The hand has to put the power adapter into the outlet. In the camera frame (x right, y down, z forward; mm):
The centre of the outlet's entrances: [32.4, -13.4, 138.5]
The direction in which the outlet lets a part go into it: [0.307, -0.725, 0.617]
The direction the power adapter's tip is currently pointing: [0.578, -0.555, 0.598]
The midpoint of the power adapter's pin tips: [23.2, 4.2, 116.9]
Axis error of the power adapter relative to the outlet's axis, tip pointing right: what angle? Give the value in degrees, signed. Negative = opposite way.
18

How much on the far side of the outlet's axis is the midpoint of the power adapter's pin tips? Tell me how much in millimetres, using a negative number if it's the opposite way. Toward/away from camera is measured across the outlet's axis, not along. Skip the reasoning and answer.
-5.1

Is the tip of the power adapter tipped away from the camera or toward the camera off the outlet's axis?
away
